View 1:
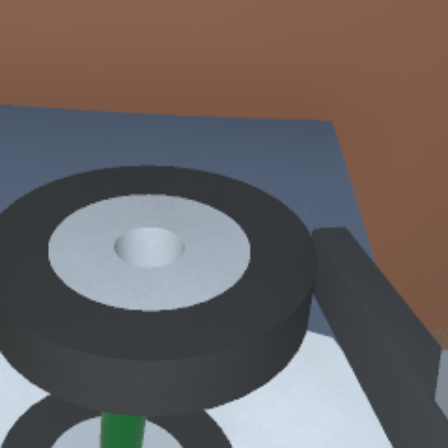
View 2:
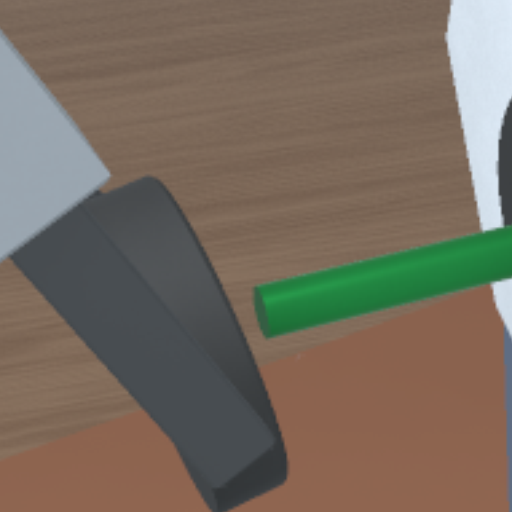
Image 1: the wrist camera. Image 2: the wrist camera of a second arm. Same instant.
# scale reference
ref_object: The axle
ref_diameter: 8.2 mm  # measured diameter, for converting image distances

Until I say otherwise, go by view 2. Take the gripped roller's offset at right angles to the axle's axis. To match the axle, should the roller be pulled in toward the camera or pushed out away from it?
Pulled in
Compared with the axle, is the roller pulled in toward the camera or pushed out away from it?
Pushed out
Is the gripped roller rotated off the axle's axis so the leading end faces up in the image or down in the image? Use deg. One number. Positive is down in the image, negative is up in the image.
-11
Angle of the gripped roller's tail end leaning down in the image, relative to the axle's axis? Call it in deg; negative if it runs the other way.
+11
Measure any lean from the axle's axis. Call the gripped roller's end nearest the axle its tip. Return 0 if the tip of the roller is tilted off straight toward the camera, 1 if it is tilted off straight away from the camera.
0
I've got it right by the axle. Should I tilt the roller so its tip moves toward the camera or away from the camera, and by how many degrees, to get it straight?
Tip away from the camera, 3°
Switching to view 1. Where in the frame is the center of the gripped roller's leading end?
[148, 304]
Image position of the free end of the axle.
[131, 337]
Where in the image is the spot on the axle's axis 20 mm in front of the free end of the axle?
[139, 256]
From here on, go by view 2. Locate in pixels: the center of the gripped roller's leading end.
[218, 327]
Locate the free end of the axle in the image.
[260, 312]
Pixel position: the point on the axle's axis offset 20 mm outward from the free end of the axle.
[129, 344]
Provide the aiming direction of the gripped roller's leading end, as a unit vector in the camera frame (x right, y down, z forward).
[0.88, -0.39, 0.27]
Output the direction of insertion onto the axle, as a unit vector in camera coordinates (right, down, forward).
[0.93, -0.20, 0.31]
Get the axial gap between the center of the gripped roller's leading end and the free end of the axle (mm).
6.2 mm
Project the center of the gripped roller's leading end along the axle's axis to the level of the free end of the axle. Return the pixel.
[257, 317]
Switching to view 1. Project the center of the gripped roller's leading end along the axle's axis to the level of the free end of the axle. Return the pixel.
[145, 327]
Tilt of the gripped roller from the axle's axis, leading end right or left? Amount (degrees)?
Right, 4°
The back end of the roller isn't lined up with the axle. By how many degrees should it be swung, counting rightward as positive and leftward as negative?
+4°
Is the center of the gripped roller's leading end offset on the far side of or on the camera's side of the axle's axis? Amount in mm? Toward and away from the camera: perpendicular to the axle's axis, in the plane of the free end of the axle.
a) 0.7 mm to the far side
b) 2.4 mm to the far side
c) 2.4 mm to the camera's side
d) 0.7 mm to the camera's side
b
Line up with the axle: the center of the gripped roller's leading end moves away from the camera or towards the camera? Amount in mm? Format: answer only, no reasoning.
Towards, 2.4 mm
